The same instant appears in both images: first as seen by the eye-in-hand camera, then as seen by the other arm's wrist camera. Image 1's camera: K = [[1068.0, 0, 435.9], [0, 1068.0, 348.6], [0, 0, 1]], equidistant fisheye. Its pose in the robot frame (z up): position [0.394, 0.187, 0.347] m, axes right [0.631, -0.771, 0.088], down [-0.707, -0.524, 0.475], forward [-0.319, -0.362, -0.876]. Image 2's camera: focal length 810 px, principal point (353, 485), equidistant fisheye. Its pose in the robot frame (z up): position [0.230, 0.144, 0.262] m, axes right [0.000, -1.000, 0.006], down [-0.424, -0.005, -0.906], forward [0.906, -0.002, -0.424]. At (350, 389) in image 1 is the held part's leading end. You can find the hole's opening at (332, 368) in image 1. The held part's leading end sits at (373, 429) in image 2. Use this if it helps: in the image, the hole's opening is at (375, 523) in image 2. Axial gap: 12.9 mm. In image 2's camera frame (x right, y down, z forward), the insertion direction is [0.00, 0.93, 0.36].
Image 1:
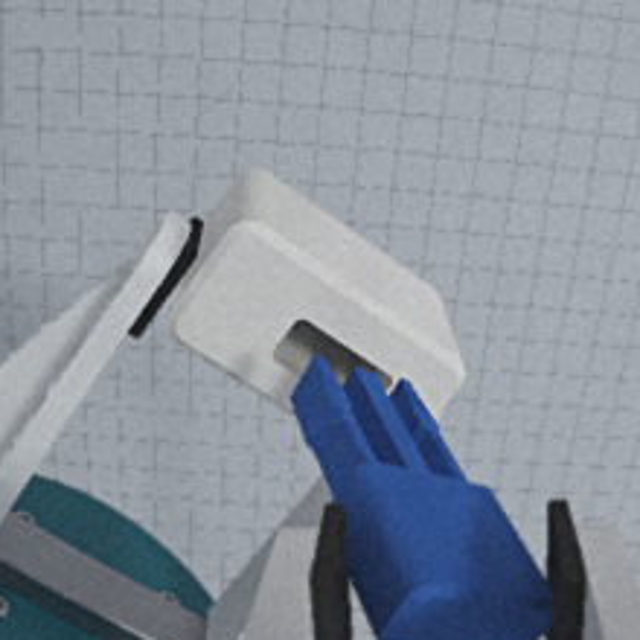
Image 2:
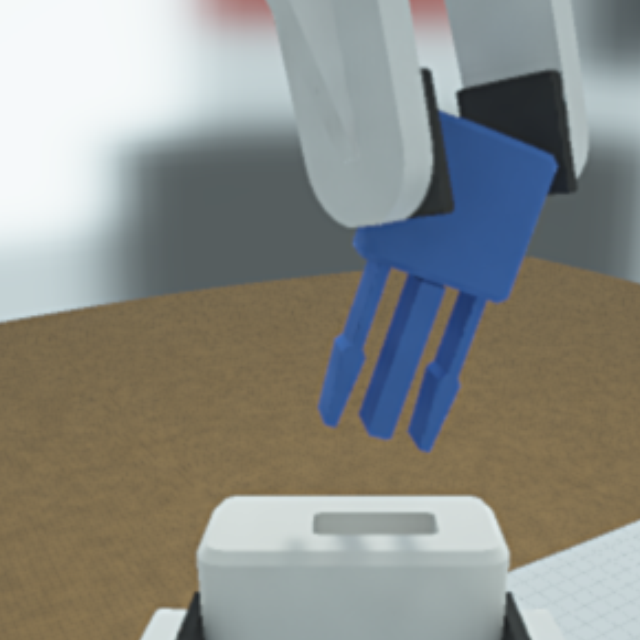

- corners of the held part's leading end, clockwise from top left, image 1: (314, 353), (410, 380), (383, 422), (288, 398)
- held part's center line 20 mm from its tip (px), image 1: (400, 486)
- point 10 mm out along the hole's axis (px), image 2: (375, 456)
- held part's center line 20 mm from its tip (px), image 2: (420, 296)
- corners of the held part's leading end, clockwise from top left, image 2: (317, 406), (417, 433), (430, 453), (324, 424)
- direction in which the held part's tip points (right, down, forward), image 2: [-0.32, 0.88, 0.34]
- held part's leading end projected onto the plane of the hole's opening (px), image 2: (372, 513)
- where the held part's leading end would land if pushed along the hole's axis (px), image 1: (345, 349)
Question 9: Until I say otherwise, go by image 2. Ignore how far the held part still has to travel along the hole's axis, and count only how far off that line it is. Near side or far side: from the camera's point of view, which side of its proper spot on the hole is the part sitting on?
Far side
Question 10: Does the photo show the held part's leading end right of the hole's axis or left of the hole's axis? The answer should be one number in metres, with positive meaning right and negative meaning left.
-0.0004
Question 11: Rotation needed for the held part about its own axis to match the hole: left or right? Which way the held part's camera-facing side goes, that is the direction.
left
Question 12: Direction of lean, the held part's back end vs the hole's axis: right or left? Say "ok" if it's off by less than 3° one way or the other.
right
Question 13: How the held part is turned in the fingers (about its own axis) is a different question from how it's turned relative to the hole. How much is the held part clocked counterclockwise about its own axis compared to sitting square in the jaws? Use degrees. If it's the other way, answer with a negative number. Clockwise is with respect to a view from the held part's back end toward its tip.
-34
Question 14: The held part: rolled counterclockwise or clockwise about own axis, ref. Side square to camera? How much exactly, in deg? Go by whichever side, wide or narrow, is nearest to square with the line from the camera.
17° counterclockwise
